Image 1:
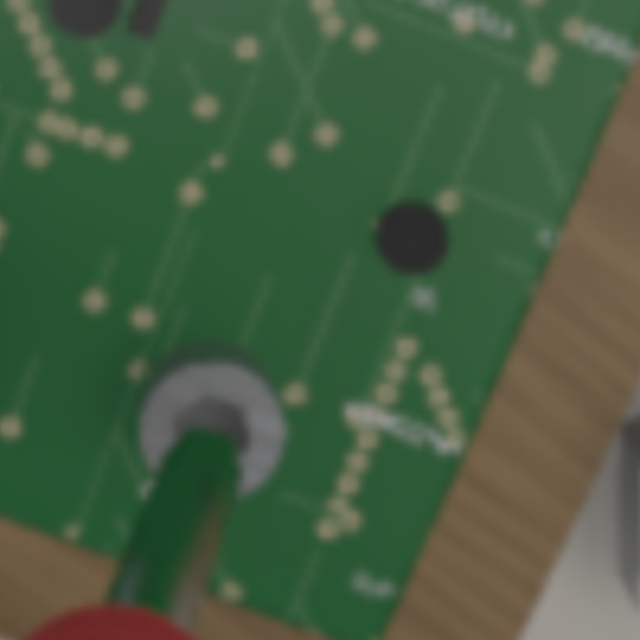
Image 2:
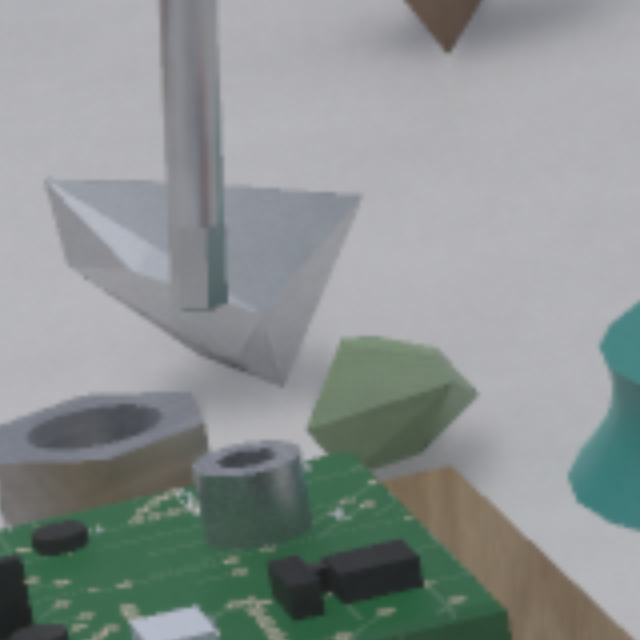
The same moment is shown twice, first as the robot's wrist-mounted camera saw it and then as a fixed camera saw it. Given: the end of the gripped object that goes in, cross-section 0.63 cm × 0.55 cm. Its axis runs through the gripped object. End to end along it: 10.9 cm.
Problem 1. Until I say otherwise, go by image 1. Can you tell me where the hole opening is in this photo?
(211, 433)

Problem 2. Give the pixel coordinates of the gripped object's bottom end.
(204, 461)

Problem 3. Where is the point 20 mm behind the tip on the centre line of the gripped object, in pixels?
(168, 561)

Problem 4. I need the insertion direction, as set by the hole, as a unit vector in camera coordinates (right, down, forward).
[0.12, -0.39, 0.91]

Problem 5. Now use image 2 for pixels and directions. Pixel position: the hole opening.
(246, 458)

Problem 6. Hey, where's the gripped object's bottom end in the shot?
(199, 304)

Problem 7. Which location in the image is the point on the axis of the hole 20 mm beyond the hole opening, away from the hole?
(217, 286)

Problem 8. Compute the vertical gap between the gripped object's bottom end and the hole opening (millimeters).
19.0

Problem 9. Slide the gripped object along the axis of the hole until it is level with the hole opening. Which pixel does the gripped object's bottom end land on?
(227, 468)

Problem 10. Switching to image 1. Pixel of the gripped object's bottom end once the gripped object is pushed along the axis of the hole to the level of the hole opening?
(199, 395)

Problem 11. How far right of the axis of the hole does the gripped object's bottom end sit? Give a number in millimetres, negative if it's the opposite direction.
-0.8

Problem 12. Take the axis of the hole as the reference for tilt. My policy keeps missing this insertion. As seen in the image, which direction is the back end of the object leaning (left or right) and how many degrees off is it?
Left, 8.3 degrees

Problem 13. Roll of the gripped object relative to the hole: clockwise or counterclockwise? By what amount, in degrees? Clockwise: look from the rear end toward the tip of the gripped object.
5.8° counterclockwise

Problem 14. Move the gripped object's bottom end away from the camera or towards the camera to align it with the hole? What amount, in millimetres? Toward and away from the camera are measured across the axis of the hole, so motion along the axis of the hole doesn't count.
3.3 mm away

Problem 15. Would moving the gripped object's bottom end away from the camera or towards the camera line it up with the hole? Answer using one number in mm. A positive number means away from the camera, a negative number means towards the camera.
3.3

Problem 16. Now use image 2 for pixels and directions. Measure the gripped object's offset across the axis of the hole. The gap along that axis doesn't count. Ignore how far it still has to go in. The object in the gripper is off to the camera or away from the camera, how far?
To the camera, 2.6 mm.

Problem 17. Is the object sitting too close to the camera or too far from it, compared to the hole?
Too close
